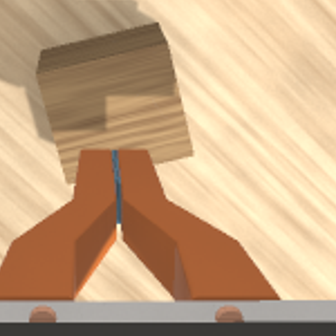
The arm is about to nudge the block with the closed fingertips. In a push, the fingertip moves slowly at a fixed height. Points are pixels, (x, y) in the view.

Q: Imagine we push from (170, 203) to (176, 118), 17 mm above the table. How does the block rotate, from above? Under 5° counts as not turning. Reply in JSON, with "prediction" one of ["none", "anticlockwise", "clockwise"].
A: {"prediction": "anticlockwise"}

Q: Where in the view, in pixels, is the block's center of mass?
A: (114, 100)

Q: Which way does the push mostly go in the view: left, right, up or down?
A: up
